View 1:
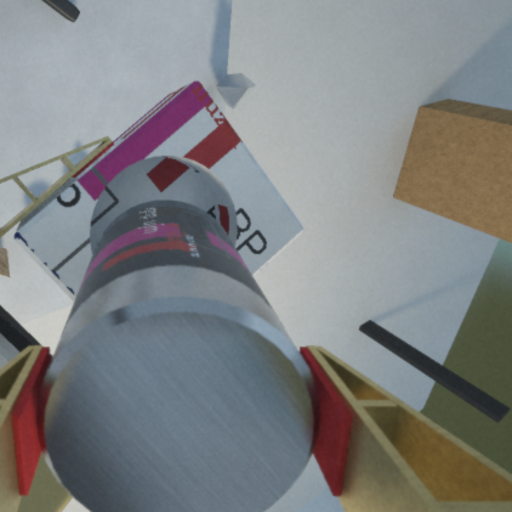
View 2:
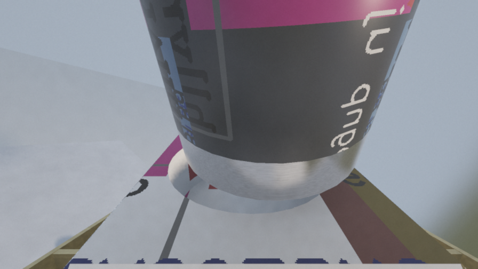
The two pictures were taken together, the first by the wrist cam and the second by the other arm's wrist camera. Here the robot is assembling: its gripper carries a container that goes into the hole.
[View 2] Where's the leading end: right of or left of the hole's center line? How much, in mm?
7 mm right
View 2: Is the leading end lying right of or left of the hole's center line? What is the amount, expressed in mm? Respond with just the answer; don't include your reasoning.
7 mm right
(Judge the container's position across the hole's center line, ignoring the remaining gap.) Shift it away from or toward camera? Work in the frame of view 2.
Away
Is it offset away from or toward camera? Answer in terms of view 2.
Toward
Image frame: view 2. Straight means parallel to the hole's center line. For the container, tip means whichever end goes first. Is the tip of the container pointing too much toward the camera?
No
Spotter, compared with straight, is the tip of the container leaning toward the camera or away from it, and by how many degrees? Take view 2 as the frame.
Away from the camera, 14°
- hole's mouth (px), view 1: [166, 232]
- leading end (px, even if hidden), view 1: [164, 268]
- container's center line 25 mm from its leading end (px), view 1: [166, 295]
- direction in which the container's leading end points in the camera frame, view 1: [0.01, -0.26, 0.97]
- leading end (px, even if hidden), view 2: [265, 136]
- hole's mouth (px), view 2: [247, 158]
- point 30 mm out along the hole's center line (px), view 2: [248, 86]
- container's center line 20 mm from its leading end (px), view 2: [267, 80]
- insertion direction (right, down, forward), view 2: [0.00, 0.94, 0.35]
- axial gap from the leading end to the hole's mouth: 14 mm
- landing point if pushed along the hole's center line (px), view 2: [263, 171]
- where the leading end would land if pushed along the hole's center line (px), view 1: [155, 259]
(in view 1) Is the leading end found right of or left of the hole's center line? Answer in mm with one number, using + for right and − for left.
-5
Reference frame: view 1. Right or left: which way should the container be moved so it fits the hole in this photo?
right
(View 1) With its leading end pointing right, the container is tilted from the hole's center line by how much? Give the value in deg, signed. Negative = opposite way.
13
